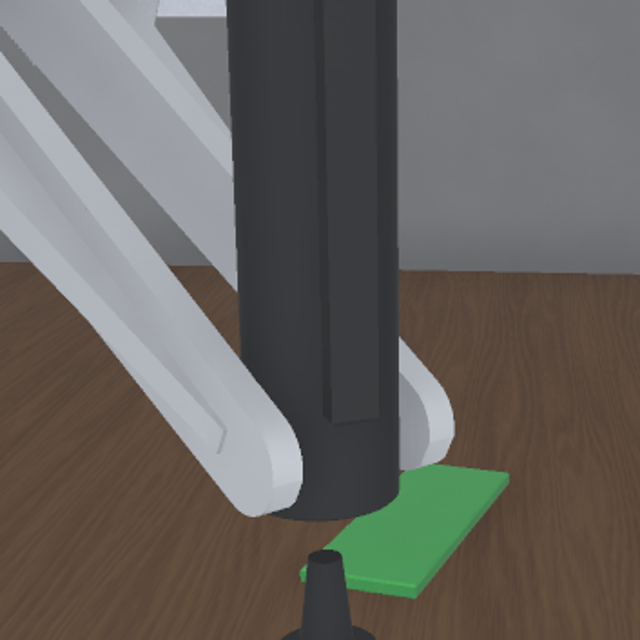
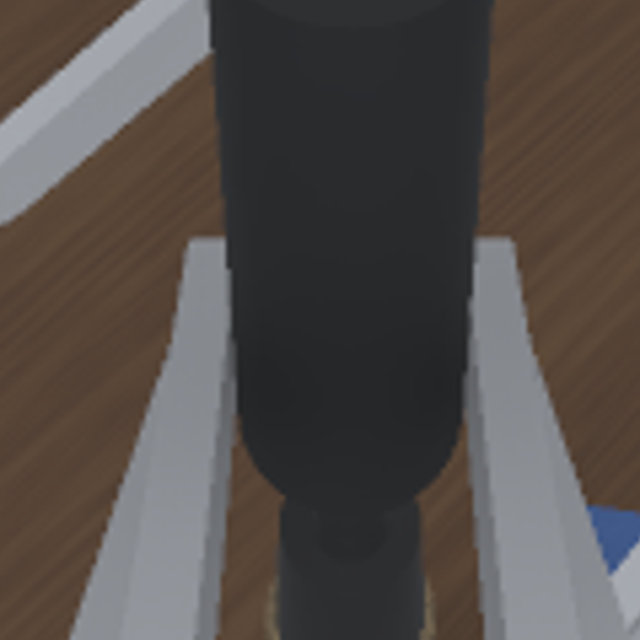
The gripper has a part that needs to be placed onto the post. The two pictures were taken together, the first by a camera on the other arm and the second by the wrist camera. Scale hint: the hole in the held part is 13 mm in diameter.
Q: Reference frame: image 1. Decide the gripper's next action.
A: It's lined up and straight, so guide it straight on.
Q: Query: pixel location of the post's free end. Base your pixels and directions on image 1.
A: [325, 556]
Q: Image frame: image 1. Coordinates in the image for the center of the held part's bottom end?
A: [323, 492]
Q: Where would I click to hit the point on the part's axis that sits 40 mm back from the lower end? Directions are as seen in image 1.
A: [314, 83]
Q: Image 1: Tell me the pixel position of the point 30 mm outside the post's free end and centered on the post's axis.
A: [318, 265]
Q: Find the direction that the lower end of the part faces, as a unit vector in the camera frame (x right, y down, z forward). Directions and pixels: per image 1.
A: [-0.02, 0.96, 0.28]
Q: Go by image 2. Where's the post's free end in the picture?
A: [350, 454]
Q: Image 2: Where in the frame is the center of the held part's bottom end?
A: [350, 405]
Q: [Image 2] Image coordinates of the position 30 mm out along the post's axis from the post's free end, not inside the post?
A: [350, 211]
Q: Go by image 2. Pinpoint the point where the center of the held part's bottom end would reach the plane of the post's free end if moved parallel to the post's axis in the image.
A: [350, 454]
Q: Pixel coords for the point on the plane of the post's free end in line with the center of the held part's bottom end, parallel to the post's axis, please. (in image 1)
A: [325, 556]
